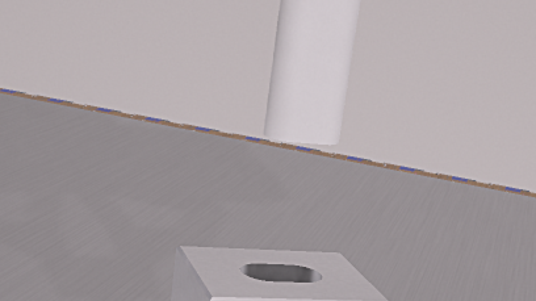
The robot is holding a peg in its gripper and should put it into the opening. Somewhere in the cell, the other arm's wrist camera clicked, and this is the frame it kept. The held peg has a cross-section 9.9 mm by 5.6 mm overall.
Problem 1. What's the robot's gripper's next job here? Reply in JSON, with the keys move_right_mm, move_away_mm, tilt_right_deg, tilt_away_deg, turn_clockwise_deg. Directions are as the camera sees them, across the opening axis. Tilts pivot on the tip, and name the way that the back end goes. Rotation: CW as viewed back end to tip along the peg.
{"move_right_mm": -0.1, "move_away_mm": 0.2, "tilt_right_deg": 0, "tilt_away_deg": 0, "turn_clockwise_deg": 0}
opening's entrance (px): [281, 272]
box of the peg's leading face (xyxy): [263, 131, 338, 144]
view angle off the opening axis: 71.6 degrees
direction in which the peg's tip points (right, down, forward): [-0.15, 0.92, 0.37]
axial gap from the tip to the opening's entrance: 18 mm
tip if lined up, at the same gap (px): [300, 137]
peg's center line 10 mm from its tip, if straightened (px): [312, 58]
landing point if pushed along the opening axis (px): [281, 273]
